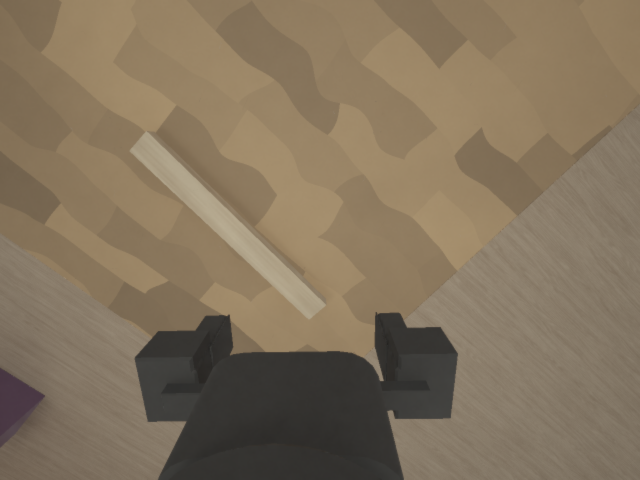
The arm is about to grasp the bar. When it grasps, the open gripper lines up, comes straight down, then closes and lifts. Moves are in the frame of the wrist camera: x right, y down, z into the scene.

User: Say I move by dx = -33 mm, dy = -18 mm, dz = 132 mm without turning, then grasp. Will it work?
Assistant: Yes.
